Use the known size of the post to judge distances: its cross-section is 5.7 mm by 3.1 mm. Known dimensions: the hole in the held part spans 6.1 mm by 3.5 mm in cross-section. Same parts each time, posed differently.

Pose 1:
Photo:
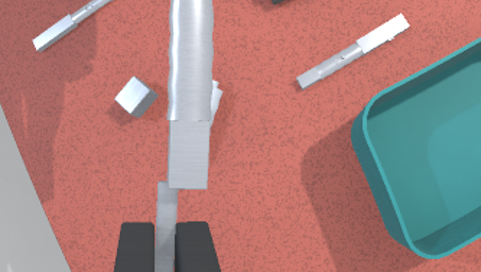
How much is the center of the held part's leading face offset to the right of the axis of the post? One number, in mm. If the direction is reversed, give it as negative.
4.8

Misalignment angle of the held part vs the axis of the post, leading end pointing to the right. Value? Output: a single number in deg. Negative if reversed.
0

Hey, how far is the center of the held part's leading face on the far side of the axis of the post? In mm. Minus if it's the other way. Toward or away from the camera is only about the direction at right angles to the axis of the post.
-6.1

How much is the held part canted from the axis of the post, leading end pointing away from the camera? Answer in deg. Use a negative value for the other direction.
0

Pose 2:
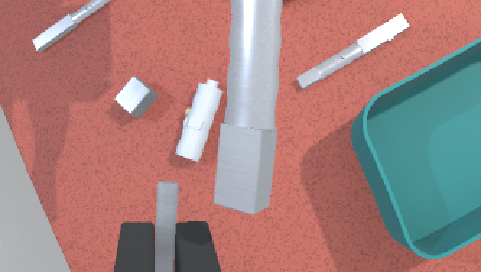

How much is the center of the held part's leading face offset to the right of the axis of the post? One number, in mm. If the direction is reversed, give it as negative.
17.5

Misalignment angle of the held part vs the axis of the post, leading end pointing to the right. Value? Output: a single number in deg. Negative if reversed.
-2

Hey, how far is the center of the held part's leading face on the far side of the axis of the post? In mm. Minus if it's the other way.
-26.2

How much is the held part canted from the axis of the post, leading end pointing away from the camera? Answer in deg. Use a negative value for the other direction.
5
